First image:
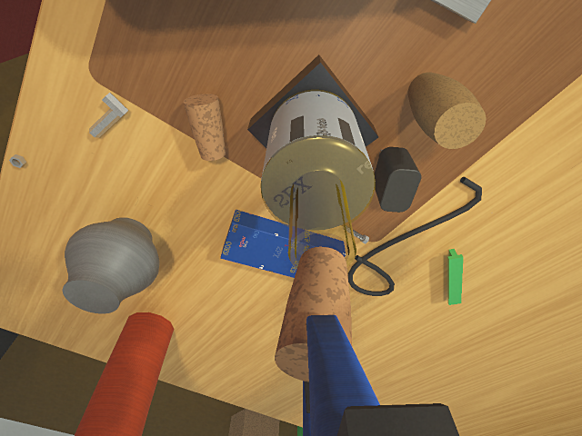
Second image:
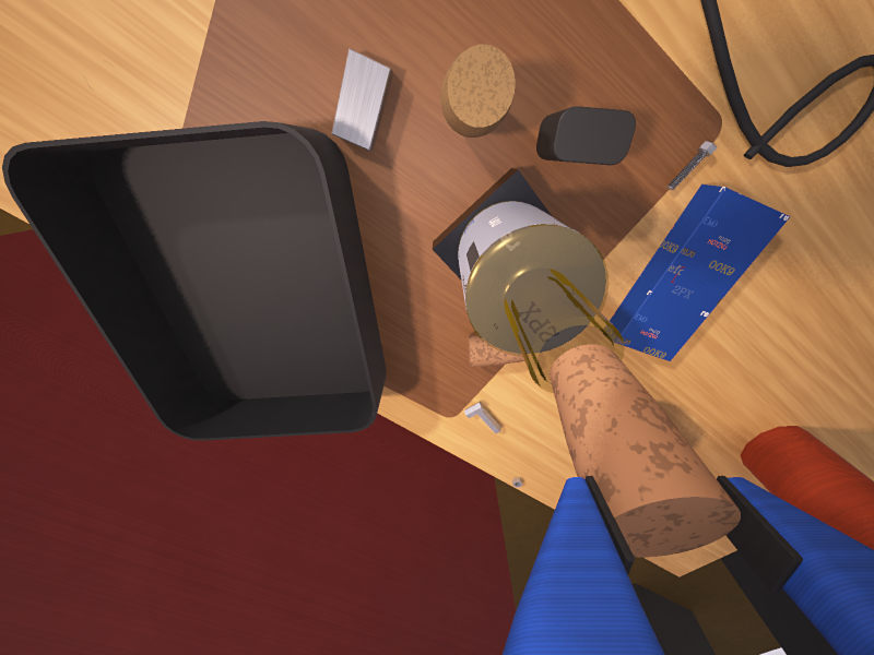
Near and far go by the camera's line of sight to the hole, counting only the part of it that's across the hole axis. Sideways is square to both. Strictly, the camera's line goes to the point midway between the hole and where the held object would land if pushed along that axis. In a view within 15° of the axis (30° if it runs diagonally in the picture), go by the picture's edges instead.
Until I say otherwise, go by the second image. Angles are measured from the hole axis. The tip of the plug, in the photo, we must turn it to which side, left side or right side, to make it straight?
left
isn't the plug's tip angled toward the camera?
yes
